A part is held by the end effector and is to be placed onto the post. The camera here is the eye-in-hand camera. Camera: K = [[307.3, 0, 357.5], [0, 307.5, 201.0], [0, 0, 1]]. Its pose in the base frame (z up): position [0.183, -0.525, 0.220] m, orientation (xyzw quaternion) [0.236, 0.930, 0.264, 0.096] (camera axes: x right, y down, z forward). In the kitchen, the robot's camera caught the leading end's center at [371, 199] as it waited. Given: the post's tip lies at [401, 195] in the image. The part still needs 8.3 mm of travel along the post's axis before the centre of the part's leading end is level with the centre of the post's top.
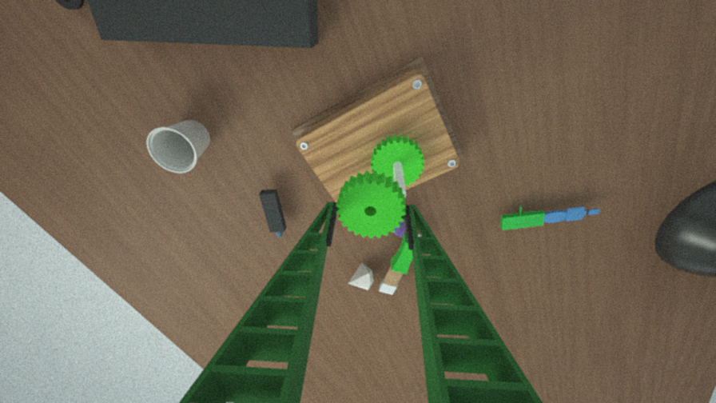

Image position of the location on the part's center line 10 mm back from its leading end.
[370, 210]
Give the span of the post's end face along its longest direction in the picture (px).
10
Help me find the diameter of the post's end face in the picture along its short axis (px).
9
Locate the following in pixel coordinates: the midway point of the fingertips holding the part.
[371, 206]
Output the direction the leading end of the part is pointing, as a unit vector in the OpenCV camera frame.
[0.10, -0.54, 0.84]
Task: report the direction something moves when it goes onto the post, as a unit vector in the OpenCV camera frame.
[0.05, -0.54, 0.84]
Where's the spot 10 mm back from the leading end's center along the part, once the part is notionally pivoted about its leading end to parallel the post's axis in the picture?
[371, 210]
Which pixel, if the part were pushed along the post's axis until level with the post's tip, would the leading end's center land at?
[371, 192]
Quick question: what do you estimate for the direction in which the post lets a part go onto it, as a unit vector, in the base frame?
[0.00, 0.00, -1.00]
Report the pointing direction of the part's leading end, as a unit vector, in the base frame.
[-0.04, 0.02, -1.00]
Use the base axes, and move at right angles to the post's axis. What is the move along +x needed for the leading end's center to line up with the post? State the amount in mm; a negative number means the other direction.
-14
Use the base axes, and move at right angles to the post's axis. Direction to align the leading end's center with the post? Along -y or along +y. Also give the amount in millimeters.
9 mm +y
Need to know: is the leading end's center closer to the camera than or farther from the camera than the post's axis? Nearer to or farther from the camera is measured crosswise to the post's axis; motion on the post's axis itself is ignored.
closer
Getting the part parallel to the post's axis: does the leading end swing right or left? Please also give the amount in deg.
2° left
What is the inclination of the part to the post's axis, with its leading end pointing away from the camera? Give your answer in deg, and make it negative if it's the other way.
0
